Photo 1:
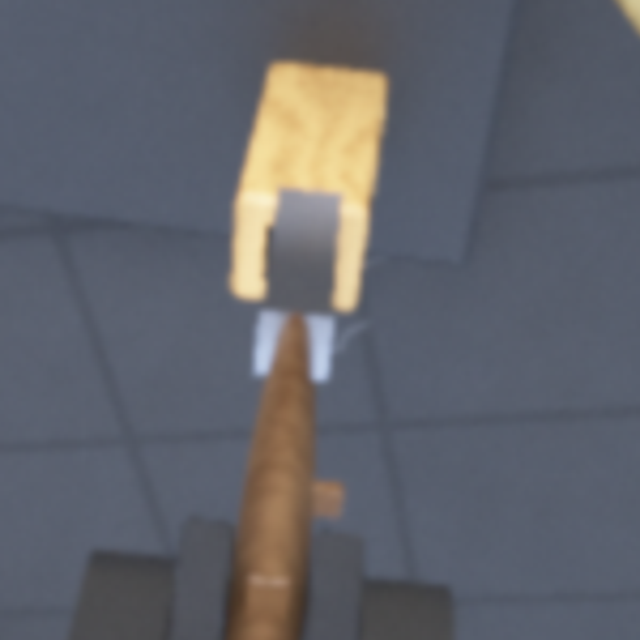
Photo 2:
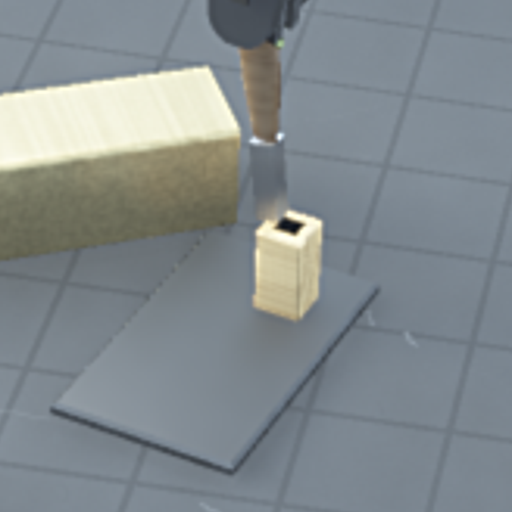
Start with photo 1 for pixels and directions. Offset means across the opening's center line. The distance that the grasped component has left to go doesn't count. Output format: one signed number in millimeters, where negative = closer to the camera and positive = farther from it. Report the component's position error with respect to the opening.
-3

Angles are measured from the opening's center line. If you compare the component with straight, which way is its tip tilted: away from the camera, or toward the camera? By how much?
Away from the camera, 8.0 degrees

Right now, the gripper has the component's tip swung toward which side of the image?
Left

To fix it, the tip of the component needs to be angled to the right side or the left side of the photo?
It needs to be angled to the right side.
